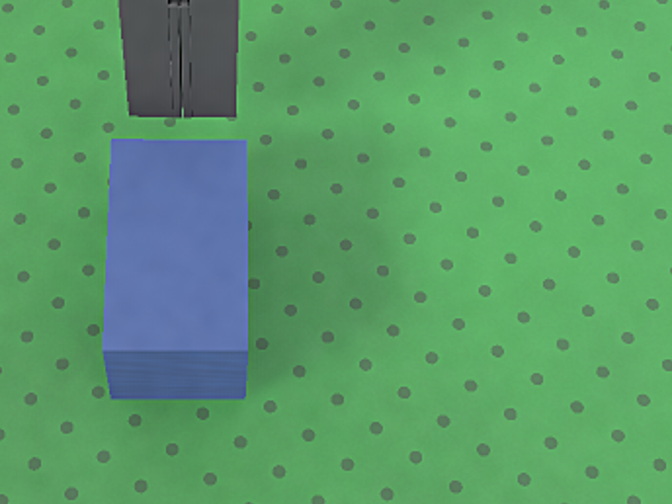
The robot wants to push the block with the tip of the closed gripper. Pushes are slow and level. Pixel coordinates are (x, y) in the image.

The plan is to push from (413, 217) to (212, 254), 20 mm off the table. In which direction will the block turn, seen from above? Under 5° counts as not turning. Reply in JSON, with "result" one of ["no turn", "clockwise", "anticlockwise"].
{"result": "no turn"}
